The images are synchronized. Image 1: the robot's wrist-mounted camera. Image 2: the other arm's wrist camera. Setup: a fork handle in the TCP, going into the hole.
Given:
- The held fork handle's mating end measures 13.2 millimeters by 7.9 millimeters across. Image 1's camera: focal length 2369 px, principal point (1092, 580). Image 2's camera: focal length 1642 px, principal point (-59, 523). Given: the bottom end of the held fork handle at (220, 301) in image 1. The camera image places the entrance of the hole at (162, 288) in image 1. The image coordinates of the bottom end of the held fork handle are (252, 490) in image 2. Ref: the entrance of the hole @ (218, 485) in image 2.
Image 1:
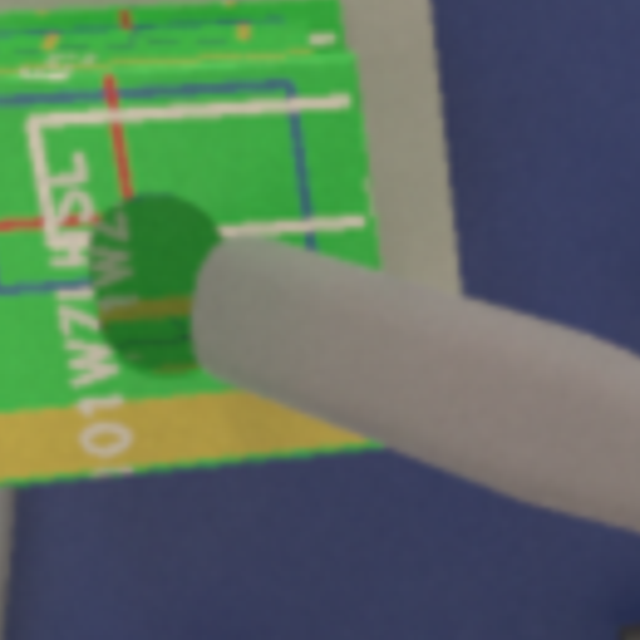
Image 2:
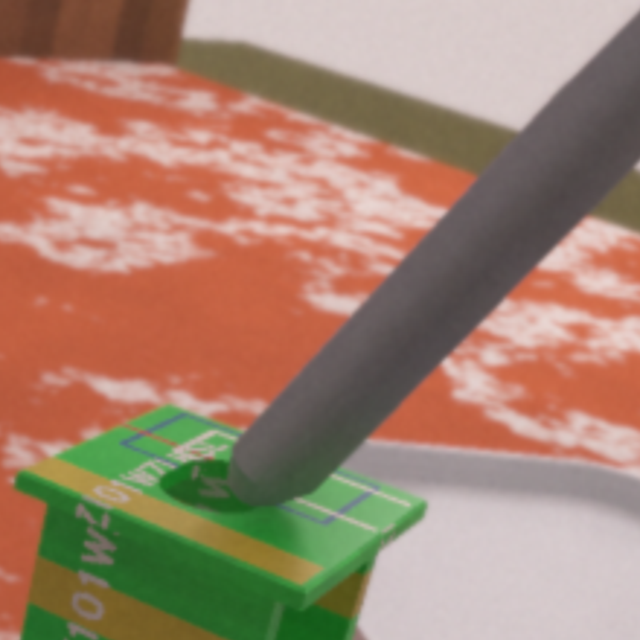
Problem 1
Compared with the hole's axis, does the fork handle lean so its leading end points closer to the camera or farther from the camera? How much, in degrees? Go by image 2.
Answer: 9° farther

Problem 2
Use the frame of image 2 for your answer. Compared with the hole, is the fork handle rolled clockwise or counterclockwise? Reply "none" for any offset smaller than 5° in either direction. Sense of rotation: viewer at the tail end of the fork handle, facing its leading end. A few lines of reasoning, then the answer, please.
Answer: Across its leading end, its midline runs from (241, 474) to (264, 506)
Matched to the hole, that would run from (238, 475) to (267, 505)
So it's rolled about 18° clockwise
Final answer: clockwise

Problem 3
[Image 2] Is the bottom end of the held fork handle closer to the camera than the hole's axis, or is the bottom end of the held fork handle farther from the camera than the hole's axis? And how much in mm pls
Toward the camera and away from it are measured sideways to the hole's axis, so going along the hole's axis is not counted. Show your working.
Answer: Image 2: leading end at (252, 490), hole at (218, 485)
Image 1: leading end at (220, 301), hole at (162, 288)
Let g be the gap along the axis, d the offset away from image 2's camera, and s the offset to the right in image 2
s ≈ 3.9 mm
In image 2 it looks 0.3 mm out along the axis: 0.93 g + 0.37 d = 0.3
In image 1 it looks 0.5 mm out along the axis: 0.25 g - 0.8 d - 0.55 s = 0.5
Solving: g = 1.5 mm, d = -2.9 mm
Final answer: 2.9 mm closer

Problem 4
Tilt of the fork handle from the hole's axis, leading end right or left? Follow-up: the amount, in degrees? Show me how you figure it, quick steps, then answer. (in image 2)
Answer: Leading end at (252, 490)
50 mm back along its center line: (579, 147)
If it were straight, that would be at (369, 37)
The difference has a component of 227.8 px right
At about 10.57 px/mm, that's 227.8 / 10.57 = 21.6 mm
Its tail end leans asin(21.6 / 50) = 26° that way, so its leading end points left
Final answer: 26° left
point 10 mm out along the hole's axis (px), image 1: (159, 317)
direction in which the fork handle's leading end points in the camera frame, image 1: [-0.71, -0.24, 0.66]
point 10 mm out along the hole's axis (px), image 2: (238, 404)
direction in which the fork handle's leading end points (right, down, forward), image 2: [-0.51, 0.64, 0.57]
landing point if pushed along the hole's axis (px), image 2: (249, 502)
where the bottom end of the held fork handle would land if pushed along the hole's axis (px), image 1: (220, 297)

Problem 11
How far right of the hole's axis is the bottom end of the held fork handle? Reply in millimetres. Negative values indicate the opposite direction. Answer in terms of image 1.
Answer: 4.6

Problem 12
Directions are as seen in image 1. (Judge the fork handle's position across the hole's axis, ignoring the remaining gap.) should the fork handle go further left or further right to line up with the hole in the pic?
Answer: further left
